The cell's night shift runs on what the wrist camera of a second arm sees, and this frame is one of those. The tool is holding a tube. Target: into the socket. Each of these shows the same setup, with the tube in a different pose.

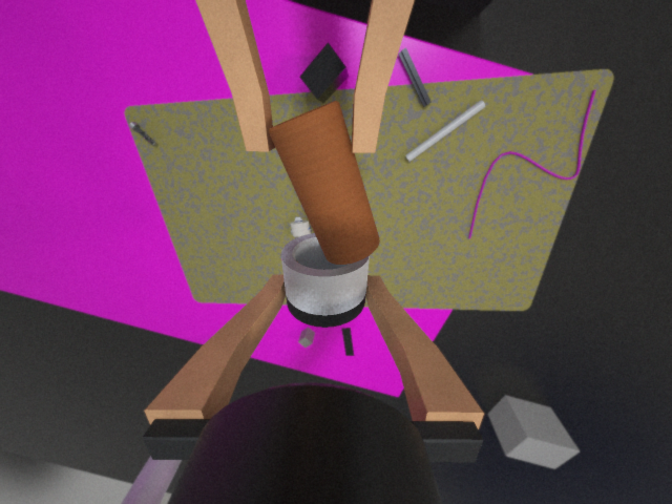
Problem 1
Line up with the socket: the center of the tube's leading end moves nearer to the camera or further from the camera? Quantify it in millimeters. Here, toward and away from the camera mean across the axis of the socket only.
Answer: 9.0 mm further
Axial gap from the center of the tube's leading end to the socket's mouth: 8.3 mm

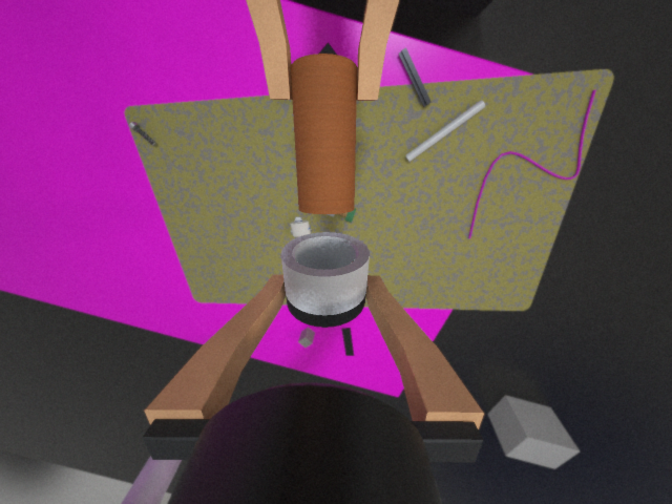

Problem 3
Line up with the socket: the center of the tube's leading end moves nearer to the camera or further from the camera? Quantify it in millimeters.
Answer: 4.7 mm nearer
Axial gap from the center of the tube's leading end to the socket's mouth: 24.5 mm

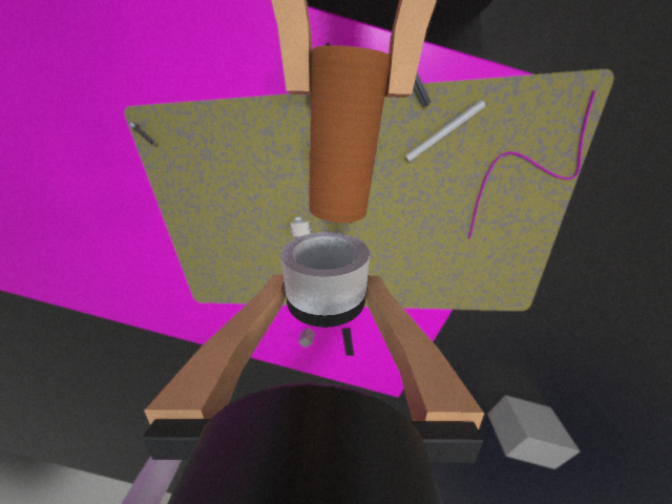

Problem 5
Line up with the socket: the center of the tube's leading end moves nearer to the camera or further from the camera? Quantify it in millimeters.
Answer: 0.2 mm further
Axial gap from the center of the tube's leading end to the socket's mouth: 26.0 mm
